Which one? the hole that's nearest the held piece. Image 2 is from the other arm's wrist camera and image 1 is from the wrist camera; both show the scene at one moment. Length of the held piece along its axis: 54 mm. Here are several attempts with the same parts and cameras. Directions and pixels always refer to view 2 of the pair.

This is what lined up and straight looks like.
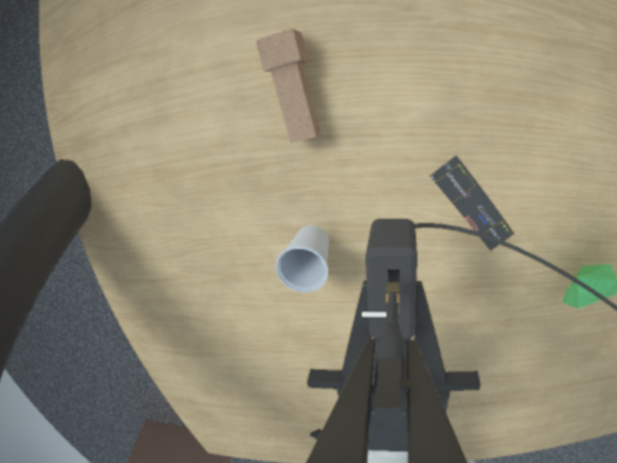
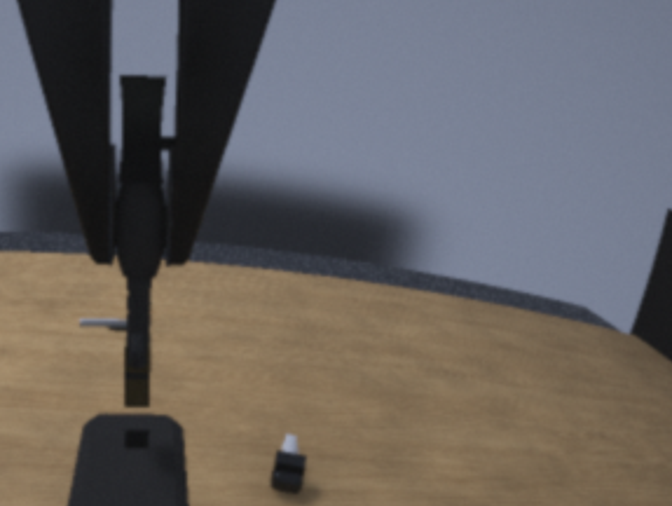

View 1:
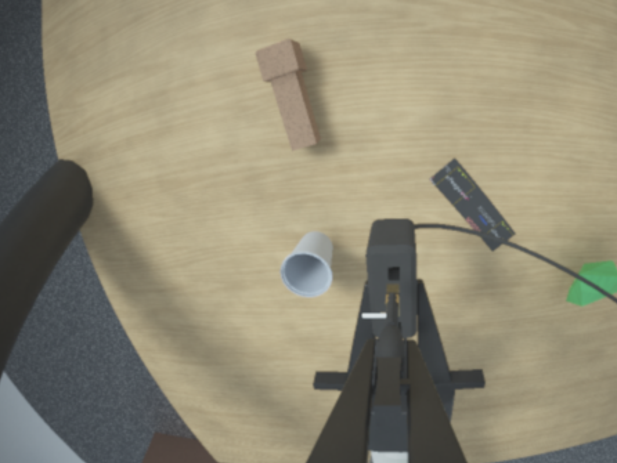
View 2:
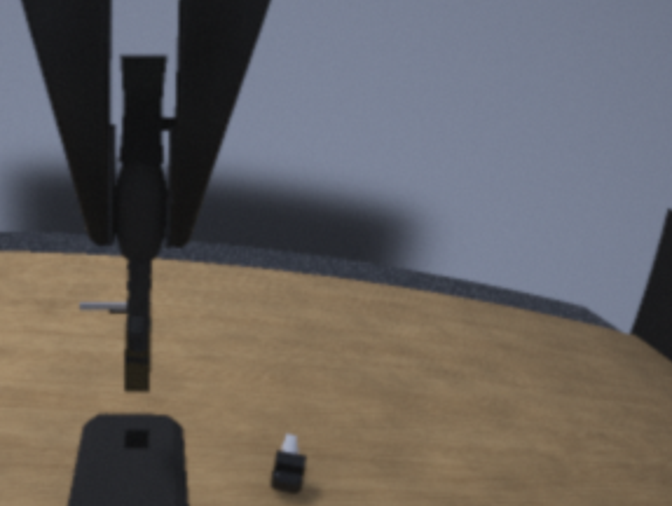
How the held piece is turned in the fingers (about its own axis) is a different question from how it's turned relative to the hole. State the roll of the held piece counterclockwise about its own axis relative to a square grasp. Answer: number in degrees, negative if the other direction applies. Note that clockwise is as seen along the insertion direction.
2.0

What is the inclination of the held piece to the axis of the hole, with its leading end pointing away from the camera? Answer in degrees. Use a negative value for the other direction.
0.0

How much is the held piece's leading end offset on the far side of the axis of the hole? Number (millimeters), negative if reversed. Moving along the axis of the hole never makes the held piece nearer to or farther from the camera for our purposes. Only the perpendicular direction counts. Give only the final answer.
0

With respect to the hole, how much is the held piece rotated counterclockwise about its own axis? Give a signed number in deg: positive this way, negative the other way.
0.0

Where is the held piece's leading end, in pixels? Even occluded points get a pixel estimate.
(137, 384)
